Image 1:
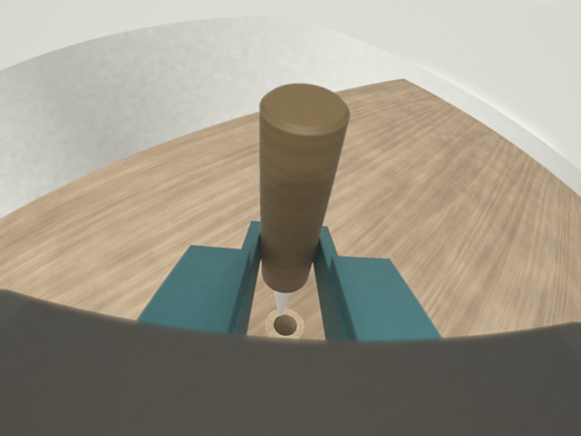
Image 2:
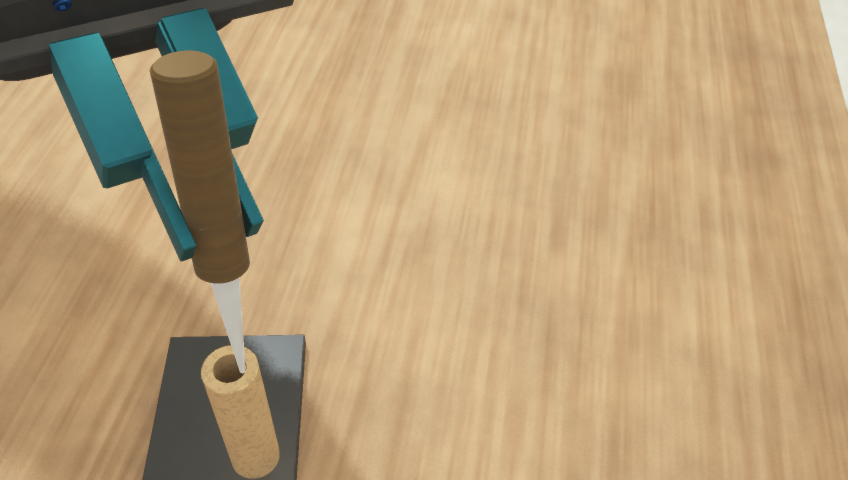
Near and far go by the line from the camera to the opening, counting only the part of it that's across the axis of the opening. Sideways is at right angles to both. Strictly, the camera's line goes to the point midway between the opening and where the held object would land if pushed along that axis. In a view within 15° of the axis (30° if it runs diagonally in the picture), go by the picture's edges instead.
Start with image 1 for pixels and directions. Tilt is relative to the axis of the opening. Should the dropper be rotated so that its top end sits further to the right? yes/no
yes
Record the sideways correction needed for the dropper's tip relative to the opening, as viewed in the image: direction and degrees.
Left, 3°
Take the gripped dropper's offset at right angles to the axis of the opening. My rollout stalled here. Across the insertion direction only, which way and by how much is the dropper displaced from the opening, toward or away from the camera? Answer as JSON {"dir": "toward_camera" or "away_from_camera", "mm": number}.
{"dir": "away_from_camera", "mm": 3.9}
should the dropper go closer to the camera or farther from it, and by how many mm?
closer to the camera, 3.9 mm
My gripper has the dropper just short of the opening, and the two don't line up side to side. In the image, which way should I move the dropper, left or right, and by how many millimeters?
Right, 4.1 mm
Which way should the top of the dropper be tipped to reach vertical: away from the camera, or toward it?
away
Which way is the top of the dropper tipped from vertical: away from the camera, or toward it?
toward
